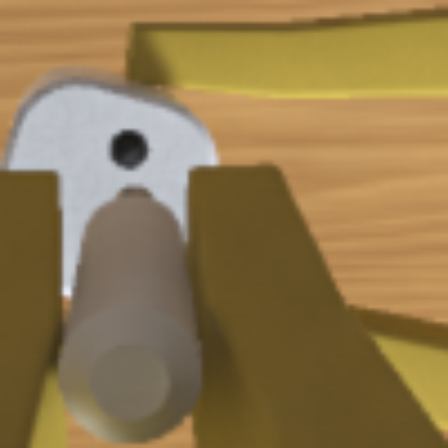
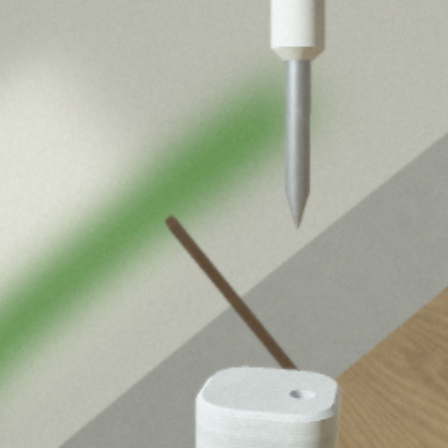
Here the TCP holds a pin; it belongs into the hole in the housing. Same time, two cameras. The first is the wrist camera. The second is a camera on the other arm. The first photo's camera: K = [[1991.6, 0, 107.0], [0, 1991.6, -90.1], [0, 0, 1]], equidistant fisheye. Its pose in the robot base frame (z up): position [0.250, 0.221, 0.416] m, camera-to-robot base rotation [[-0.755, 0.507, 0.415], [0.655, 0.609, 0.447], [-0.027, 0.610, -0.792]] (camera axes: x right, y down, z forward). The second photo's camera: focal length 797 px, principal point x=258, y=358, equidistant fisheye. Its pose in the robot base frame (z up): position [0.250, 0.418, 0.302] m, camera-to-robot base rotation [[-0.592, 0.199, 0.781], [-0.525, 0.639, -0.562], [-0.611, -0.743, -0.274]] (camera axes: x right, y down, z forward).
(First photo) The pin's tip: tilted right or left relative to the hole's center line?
Right

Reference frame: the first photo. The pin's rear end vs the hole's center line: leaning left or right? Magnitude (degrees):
2.5 deg left

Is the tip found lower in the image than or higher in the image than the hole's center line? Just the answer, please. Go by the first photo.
Lower

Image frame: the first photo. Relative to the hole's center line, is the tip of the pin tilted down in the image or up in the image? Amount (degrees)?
1.4 deg up
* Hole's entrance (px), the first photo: x=129, y=149
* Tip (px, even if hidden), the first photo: x=134, y=197
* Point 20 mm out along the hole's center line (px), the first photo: x=136, y=166
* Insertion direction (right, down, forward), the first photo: [-0.03, 0.03, 1.00]
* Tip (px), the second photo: x=297, y=228
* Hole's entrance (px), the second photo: x=302, y=394
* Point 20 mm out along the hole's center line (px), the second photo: x=308, y=282
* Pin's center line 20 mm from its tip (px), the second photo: x=298, y=107
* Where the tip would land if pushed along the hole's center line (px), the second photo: x=289, y=393
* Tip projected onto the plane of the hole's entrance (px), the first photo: x=124, y=168

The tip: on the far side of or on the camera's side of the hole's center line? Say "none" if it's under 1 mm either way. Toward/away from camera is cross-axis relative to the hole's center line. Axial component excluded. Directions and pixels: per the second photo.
none

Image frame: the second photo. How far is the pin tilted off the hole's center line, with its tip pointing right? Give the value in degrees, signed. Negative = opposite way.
1.9

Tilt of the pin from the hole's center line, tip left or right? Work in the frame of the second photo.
Right
